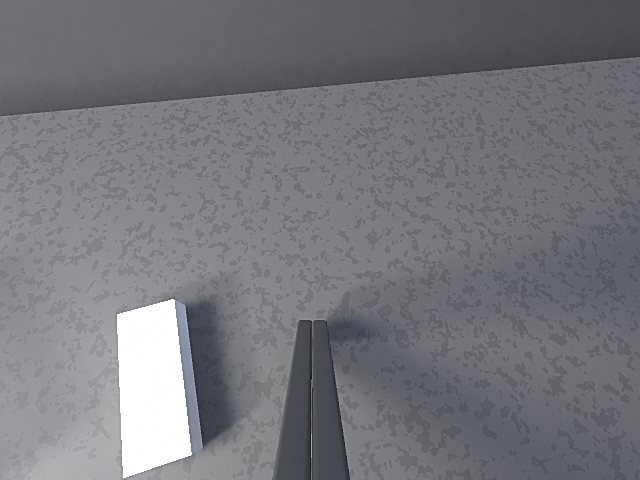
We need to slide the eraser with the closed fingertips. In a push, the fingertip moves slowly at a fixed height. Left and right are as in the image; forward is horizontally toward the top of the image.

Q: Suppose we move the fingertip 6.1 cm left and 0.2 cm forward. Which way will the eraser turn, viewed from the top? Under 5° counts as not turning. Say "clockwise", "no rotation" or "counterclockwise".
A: counterclockwise
